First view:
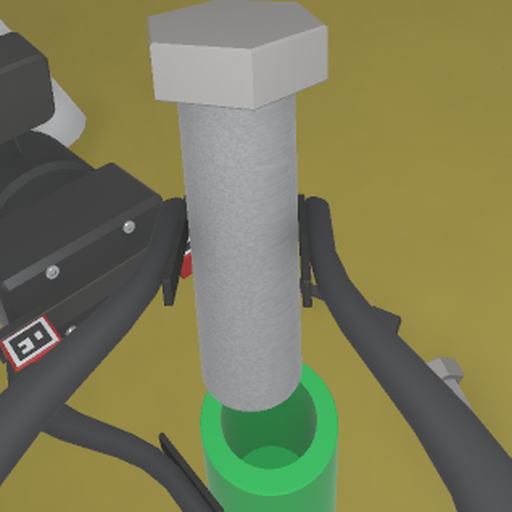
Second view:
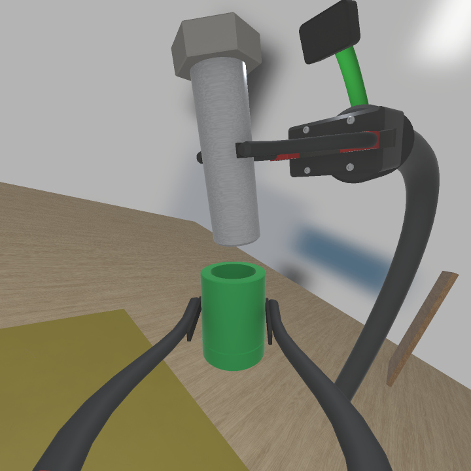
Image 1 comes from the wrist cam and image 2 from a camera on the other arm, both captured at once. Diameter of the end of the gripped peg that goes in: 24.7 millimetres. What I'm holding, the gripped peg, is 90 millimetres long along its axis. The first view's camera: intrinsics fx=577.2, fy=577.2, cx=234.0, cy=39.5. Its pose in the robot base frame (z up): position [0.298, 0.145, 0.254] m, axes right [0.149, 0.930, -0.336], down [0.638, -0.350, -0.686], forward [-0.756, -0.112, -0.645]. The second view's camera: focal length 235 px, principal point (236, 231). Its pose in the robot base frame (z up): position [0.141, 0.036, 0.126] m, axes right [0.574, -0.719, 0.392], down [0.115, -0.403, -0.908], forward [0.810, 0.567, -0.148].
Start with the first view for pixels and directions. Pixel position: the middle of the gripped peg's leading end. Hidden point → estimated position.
(251, 370)
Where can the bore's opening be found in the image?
(268, 415)
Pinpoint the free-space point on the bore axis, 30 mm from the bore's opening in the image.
(264, 339)
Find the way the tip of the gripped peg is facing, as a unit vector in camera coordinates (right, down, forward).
[0.05, 0.95, 0.30]
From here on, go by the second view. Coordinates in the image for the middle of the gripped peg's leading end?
(237, 239)
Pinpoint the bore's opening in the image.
(233, 270)
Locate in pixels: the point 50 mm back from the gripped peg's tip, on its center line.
(225, 139)
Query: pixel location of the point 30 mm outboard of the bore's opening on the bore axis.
(232, 216)
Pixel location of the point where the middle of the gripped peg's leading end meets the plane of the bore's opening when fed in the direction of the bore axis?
(237, 272)
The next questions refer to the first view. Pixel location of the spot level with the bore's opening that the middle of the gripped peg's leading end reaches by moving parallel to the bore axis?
(255, 414)
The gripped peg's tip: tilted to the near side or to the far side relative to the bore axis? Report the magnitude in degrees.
near side, 8°
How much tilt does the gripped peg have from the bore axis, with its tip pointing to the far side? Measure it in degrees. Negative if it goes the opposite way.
-8
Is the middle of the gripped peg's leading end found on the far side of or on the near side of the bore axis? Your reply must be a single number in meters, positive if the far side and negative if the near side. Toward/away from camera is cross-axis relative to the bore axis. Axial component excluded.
0.000
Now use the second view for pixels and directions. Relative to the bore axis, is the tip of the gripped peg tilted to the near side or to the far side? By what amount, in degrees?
far side, 6°
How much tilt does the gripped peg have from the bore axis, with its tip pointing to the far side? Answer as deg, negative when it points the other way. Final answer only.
6
